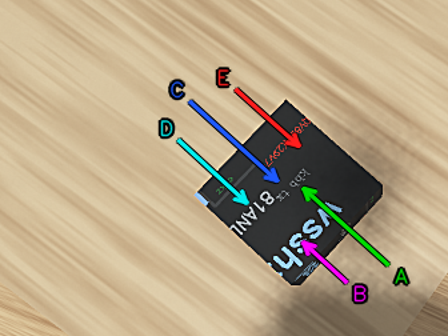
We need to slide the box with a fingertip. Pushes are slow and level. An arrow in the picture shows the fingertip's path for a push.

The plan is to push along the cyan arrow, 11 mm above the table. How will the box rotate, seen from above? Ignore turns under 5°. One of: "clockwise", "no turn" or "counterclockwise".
counterclockwise
